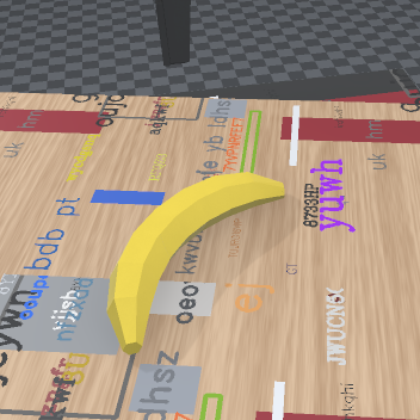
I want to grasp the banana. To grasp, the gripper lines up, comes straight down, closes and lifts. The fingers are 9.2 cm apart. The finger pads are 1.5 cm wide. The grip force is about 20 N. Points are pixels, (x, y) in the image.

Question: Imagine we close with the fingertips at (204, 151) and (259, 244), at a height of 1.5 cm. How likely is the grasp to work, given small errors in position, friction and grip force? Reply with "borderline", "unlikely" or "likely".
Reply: borderline
